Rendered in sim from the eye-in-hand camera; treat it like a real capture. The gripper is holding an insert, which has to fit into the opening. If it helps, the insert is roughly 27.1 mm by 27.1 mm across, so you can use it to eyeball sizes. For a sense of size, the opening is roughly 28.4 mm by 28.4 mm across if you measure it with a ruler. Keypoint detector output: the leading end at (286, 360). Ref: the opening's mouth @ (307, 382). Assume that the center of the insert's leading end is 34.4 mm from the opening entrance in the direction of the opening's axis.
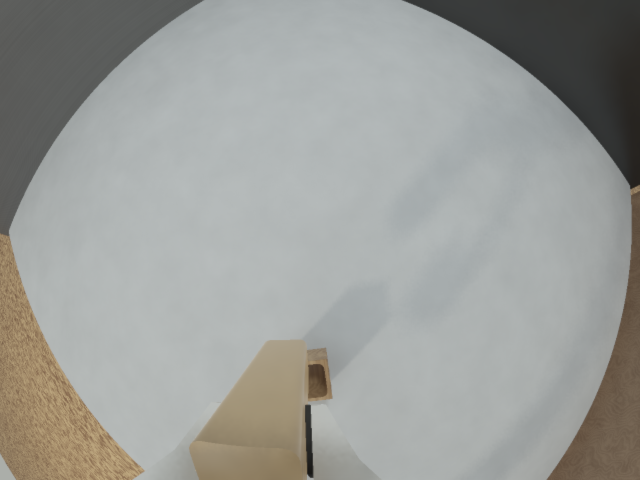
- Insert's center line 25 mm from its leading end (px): (281, 374)
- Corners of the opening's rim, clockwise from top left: (286, 366), (323, 362), (328, 396), (292, 399)
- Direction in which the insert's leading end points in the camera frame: [-0.04, 0.14, 0.99]
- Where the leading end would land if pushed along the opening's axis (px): (292, 349)
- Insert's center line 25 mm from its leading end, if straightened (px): (279, 371)

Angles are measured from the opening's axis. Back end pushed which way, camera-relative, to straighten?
Toward the camera.

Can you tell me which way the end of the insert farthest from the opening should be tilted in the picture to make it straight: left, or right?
Left

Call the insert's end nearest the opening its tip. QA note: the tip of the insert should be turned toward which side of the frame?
Right

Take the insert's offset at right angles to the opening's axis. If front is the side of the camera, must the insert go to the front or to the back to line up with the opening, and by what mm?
To the back, 22 mm.

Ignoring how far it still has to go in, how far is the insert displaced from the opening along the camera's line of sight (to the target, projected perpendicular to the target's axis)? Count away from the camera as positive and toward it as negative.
-22 mm
